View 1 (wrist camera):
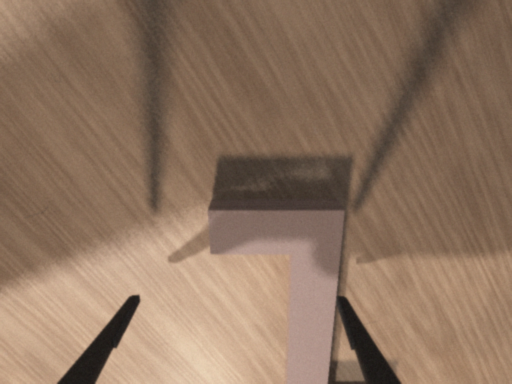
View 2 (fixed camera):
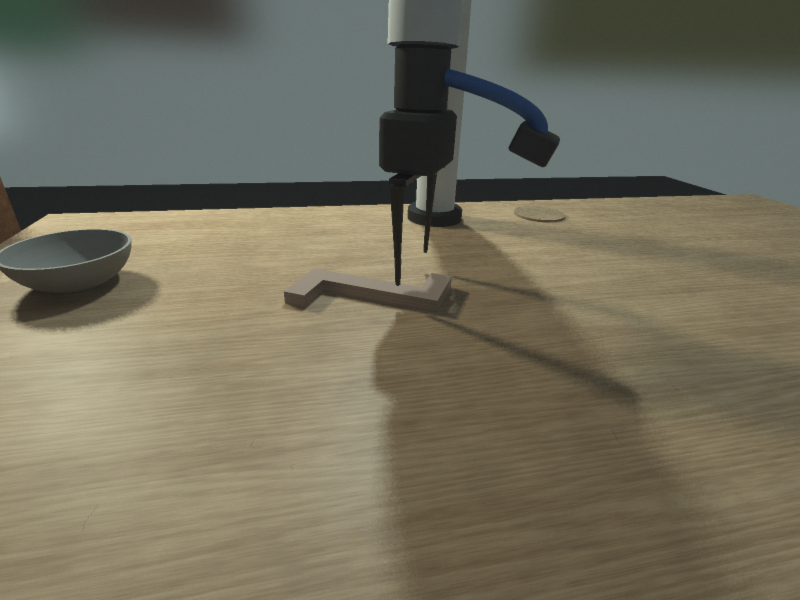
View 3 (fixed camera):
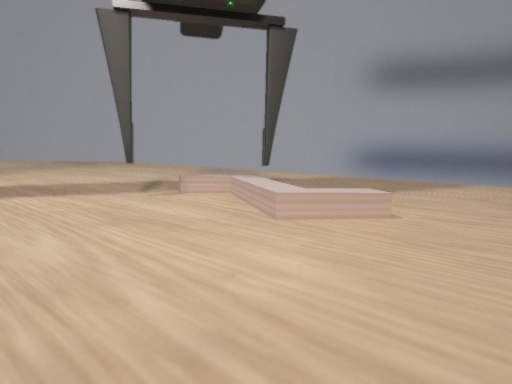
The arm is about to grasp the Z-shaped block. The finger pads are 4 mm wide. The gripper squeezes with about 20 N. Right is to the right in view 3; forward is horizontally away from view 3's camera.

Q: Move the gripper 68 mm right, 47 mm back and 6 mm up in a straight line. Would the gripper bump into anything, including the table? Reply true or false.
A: false
